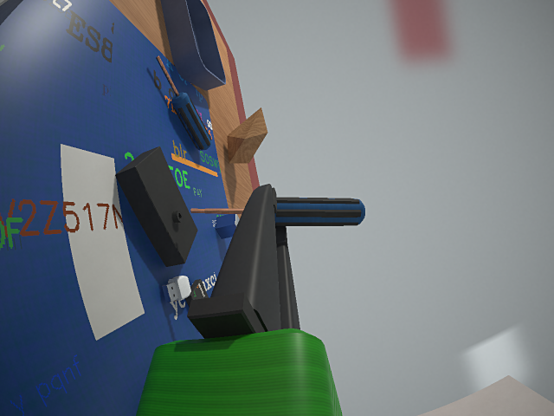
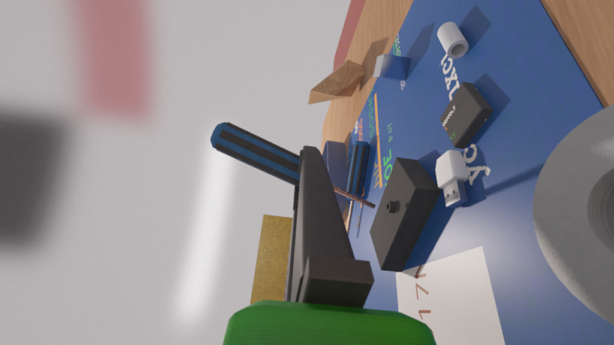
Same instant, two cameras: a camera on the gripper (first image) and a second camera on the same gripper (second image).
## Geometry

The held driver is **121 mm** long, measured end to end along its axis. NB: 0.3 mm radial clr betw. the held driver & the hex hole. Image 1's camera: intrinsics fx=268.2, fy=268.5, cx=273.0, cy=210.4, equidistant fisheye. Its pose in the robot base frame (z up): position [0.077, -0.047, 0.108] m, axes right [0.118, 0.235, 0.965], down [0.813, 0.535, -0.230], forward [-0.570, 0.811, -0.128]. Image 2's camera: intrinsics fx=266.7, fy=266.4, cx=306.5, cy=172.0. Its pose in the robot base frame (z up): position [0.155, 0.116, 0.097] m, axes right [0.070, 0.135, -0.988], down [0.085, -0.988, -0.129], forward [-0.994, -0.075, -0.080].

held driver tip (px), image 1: (191, 210)
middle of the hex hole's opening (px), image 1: (180, 216)
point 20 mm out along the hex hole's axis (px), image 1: (205, 209)
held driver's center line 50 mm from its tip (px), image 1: (263, 211)
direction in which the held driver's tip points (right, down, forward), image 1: [-1.00, -0.01, -0.08]
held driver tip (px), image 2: (374, 206)
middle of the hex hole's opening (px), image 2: (387, 206)
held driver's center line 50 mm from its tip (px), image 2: (312, 178)
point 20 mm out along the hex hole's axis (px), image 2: (360, 203)
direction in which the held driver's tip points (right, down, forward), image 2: [0.89, 0.42, 0.17]
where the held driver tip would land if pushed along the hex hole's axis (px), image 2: (387, 208)
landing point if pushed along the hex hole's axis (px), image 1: (179, 214)

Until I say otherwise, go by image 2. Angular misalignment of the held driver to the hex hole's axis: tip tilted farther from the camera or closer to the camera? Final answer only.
farther

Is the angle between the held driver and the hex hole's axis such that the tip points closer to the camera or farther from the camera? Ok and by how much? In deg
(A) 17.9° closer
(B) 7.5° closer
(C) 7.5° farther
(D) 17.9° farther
C

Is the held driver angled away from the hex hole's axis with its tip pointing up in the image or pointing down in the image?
down

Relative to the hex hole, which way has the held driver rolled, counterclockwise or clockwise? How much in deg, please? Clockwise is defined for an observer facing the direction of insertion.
Hard to tell from this view: somewhere between 42.0° clockwise and 7.0° counterclockwise. I'd look again from closer, or from another side.

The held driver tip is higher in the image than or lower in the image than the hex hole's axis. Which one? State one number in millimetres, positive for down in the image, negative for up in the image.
1.3

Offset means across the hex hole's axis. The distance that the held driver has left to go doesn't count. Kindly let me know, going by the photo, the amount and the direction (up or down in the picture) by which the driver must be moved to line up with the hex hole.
Up, 1.3 mm
